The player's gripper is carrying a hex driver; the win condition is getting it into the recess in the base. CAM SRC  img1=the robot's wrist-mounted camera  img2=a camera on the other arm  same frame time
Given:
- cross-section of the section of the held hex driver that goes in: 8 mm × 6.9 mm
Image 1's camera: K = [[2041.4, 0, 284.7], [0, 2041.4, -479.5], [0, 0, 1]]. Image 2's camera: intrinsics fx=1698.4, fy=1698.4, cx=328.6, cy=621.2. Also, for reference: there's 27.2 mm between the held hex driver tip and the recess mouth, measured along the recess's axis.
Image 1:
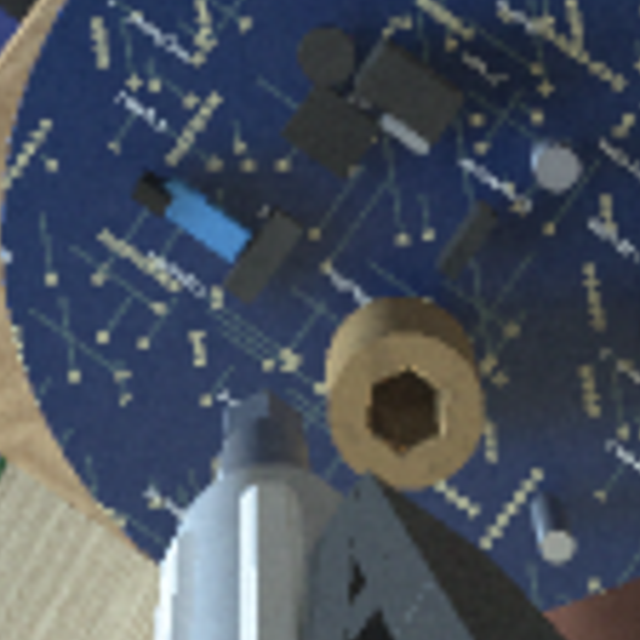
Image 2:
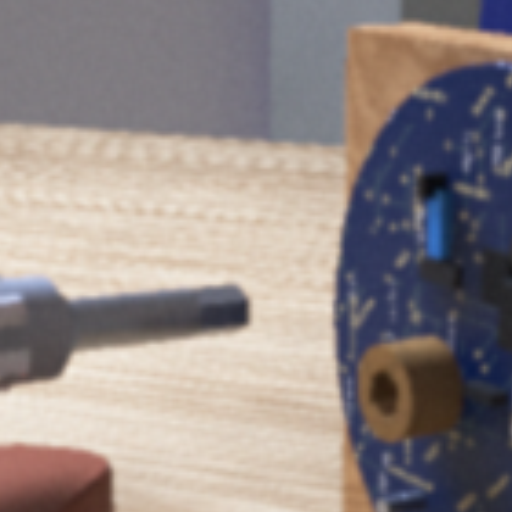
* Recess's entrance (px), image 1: (406, 411)
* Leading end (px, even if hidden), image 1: (262, 432)
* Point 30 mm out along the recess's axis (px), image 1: (426, 557)
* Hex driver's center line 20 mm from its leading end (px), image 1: (266, 504)
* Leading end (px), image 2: (239, 308)
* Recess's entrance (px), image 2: (383, 394)
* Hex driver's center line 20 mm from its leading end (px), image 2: (131, 319)
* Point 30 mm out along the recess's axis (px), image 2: (227, 421)
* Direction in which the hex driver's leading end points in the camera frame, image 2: [0.77, -0.20, 0.61]
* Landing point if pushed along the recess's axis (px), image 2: (384, 288)
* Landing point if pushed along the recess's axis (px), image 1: (265, 316)
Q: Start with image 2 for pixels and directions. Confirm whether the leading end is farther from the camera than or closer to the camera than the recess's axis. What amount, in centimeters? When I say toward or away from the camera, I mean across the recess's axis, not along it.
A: 0.49 cm closer
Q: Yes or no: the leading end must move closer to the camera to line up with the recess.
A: No
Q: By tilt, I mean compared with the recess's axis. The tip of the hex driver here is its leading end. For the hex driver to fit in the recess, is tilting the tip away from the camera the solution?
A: No
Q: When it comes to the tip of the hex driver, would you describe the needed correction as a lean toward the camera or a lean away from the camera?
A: Toward
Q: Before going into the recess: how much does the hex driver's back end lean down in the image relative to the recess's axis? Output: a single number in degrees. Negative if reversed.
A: -1
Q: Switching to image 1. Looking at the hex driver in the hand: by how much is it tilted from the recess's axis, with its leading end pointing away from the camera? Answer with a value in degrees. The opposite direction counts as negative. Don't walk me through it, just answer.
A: 8
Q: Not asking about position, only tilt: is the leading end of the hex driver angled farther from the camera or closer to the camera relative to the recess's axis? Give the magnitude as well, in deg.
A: 8° farther
